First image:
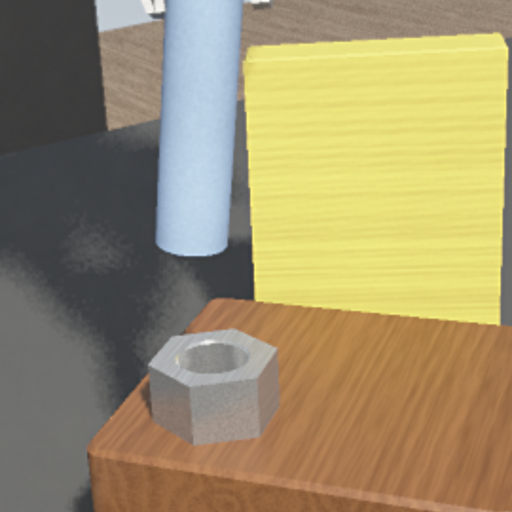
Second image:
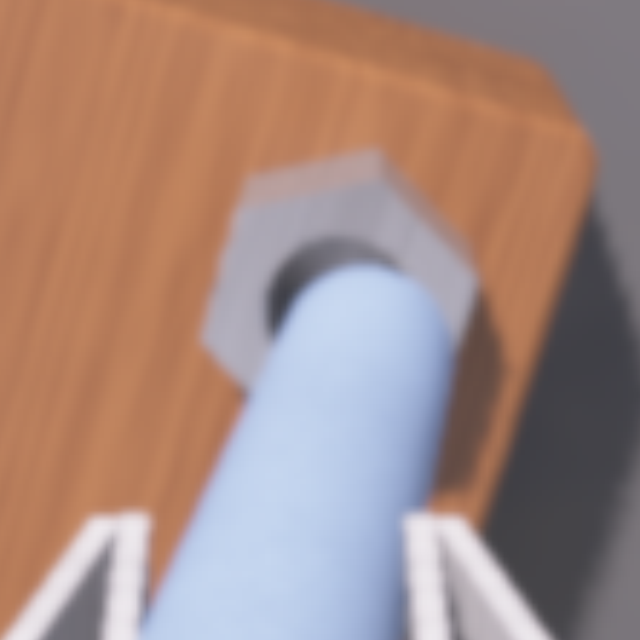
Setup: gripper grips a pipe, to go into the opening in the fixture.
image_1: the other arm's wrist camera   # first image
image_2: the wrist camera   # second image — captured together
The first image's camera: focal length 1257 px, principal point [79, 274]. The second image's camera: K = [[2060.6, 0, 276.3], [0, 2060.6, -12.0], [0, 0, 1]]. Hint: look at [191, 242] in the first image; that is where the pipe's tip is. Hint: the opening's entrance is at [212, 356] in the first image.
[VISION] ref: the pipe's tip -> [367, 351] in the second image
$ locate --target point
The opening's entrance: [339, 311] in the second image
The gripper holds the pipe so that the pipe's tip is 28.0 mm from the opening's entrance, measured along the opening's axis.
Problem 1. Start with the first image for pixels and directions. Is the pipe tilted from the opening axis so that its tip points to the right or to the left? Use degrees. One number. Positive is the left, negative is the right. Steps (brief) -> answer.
Tip at [191, 242]
30 mm back along its center line: [199, 95]
If it were straight, that would be at [181, 95]
The difference has a component of 18.0 px to the right
At about 5.32 px/mm, that's 18.0 / 5.32 = 3.4 mm
Its back end leans asin(3.4 / 30) = 7° that way, so its tip points to the left
So: 7
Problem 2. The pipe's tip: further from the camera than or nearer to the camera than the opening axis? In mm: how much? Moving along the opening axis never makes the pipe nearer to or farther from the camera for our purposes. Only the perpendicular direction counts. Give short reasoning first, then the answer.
The first image: tip at [191, 242], opening at [212, 356]
The second image: tip at [367, 351], opening at [339, 311]
Let g be the gap along the axis, d the offset away from the first image's camera, and s the offset to the right in the first image
s ≈ -2.7 mm
In the first image it looks 22.8 mm out along the axis: 0.89 g + 0.45 d = 22.8
In the second image it looks 3.3 mm out along the axis: 0.29 g + 0.96 d + 0.08 s = 3.3
Solving: g = 28.1 mm, d = -4.8 mm
So: Nearer, 4.8 mm
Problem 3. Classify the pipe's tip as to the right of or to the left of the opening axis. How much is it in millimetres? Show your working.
Tip at [191, 242], opening at [212, 356]
Gap along the axis ≈ 28.0 mm
Pushed straight in, it lands at [200, 367]
Its miss has a component of 13.2 px to the left
Scale that way ≈ 4.82 px/mm
Offset = 13.2 / 4.82 = 2.7 mm
So: Left, 2.7 mm
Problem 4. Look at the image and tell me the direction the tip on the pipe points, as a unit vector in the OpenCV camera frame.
[-0.01, 0.91, 0.41]
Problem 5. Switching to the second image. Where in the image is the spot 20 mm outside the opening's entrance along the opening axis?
[339, 377]
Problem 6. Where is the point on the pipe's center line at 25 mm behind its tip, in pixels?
[333, 457]
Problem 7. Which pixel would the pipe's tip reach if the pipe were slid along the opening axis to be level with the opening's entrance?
[363, 262]
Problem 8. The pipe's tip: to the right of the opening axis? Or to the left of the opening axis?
Right
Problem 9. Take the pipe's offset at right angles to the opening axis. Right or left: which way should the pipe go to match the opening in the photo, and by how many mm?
Left, 2.5 mm
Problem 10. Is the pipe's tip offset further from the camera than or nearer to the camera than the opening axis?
Nearer
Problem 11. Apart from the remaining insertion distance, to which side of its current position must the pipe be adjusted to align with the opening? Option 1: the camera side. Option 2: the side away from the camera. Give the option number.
2
